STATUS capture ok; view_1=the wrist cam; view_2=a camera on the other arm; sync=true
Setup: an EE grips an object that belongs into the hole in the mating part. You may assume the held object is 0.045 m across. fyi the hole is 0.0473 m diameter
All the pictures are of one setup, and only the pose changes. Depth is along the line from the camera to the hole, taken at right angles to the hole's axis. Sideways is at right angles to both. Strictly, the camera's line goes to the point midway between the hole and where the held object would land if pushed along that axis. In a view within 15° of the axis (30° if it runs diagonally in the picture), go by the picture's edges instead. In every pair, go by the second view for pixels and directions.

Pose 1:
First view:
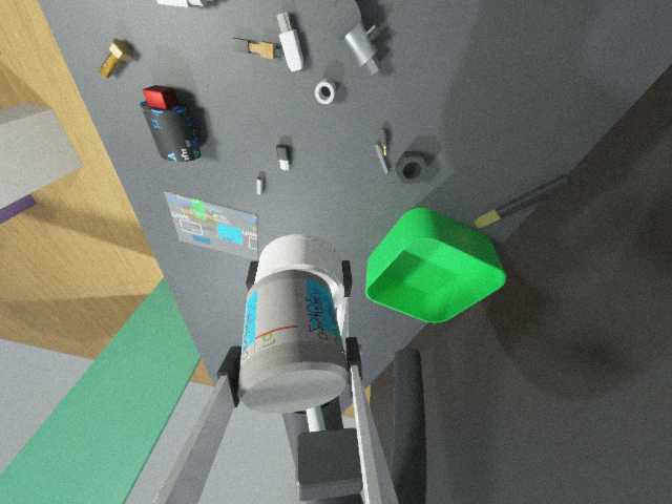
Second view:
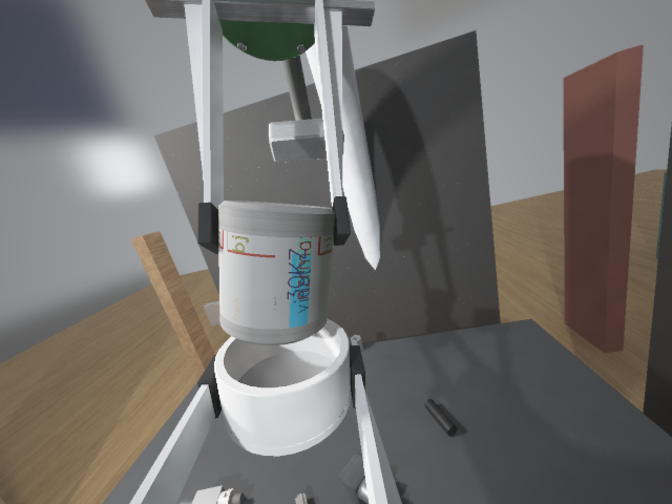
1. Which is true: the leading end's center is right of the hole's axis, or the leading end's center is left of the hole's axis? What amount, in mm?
Left, 2.5 mm
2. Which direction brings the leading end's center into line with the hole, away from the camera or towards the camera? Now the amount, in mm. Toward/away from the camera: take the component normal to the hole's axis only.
Towards, 9.3 mm

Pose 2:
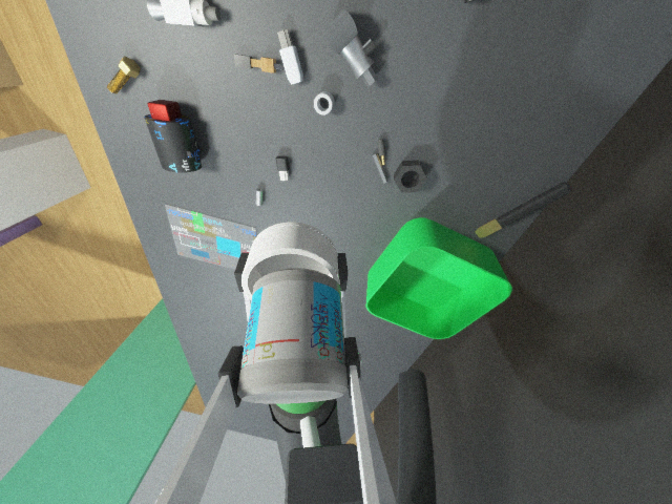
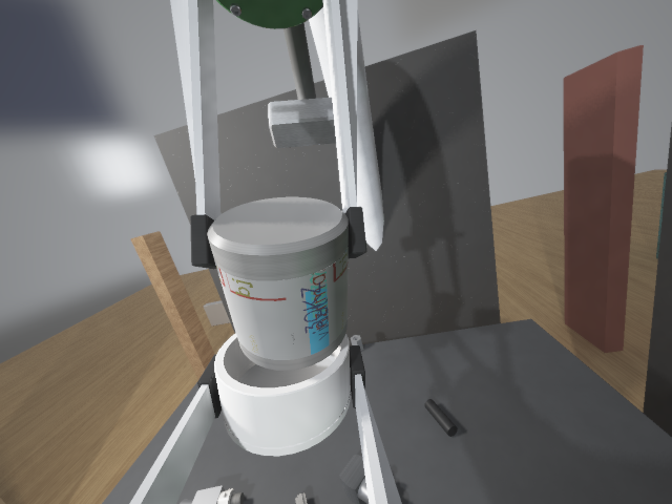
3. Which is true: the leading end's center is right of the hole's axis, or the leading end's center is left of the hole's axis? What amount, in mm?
Right, 4.8 mm
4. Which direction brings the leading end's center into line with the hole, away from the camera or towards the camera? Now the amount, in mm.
Towards, 3.5 mm

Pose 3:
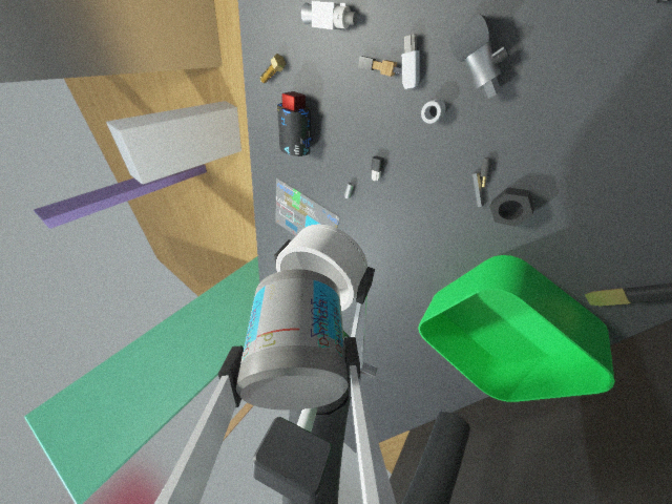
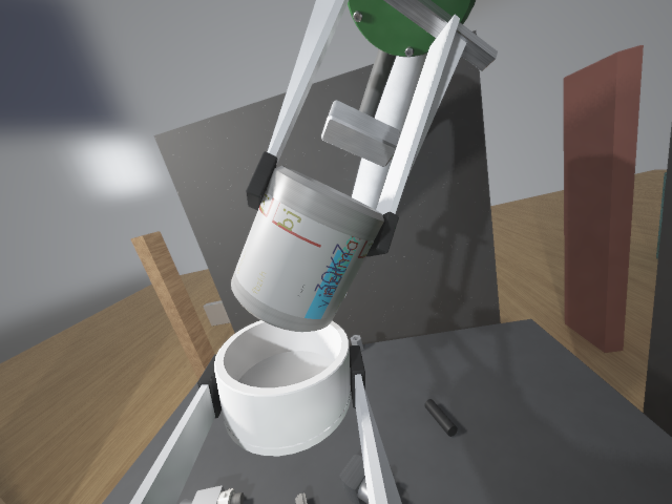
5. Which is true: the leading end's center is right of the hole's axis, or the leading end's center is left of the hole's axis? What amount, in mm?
Right, 1.3 mm
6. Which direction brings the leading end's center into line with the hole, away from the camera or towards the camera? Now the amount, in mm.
Towards, 7.1 mm

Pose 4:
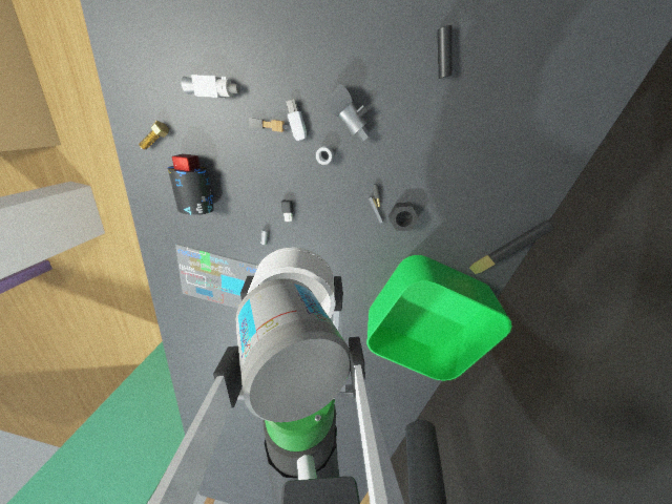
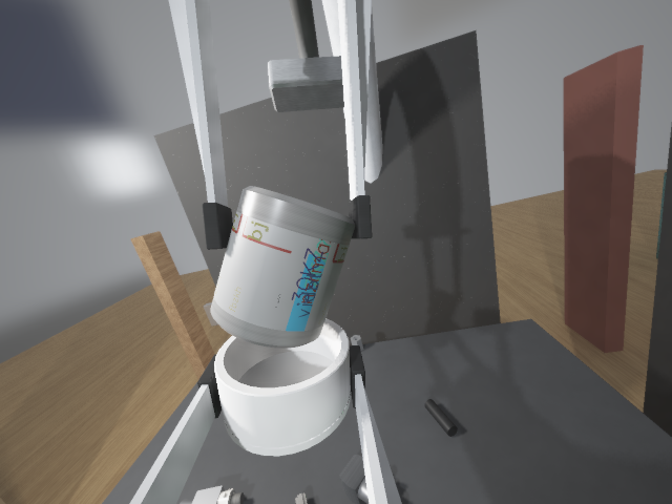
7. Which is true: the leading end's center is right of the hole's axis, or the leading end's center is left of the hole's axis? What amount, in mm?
Left, 5.6 mm
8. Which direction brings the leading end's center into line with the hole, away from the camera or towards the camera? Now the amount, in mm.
Towards, 4.0 mm

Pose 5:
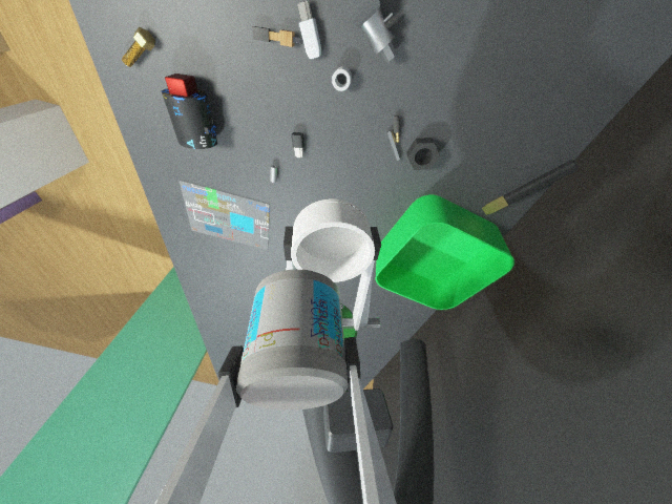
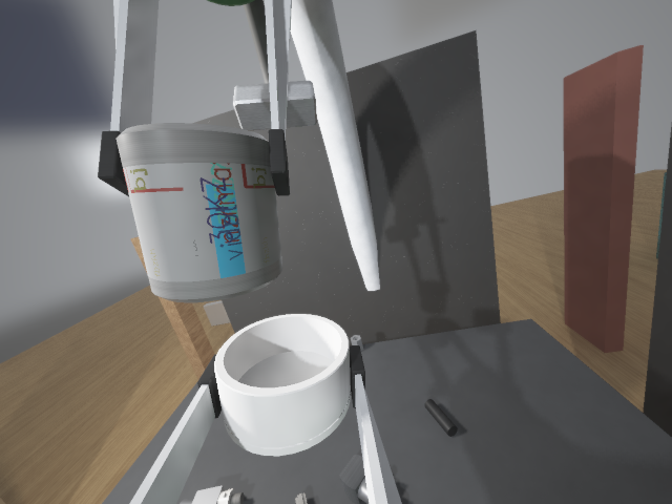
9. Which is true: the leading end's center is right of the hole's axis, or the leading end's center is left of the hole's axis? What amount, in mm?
Left, 19.8 mm

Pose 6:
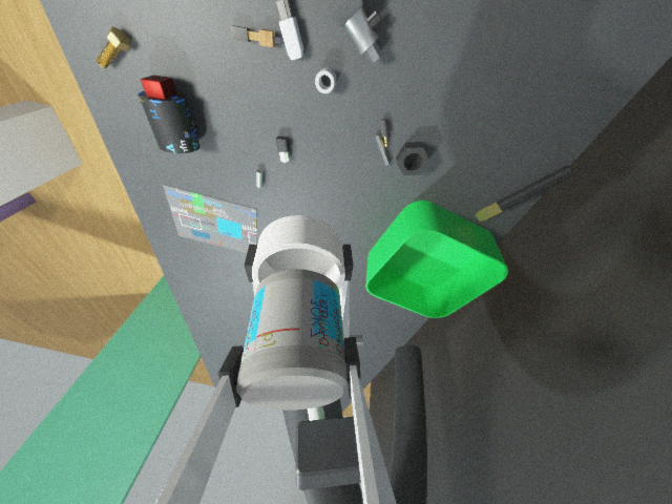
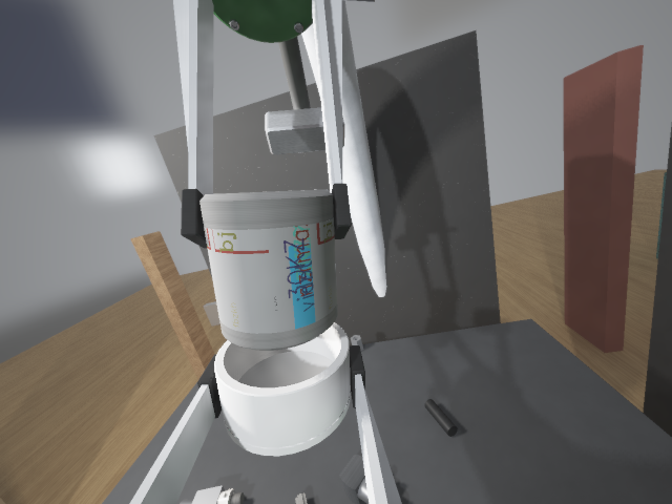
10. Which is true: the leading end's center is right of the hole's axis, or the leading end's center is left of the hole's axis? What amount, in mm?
0.0 mm
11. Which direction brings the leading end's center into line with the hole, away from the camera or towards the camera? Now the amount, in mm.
0.0 mm
